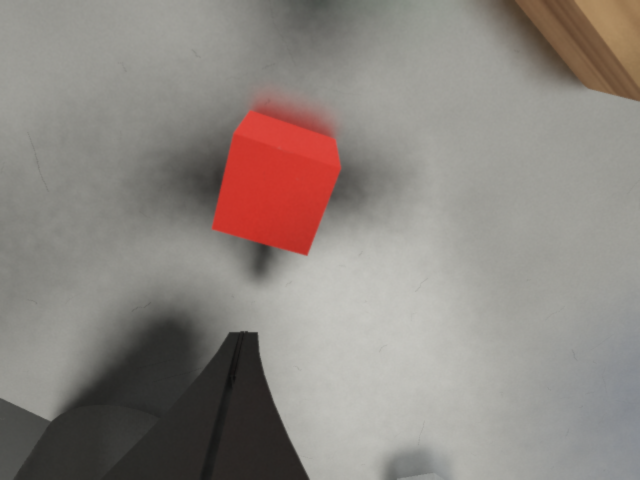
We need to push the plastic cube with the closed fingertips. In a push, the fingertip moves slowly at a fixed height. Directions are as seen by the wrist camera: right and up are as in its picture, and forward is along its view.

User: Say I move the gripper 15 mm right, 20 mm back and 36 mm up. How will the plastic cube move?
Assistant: It slides, and turns counterclockwise by about 20° (seen from above).
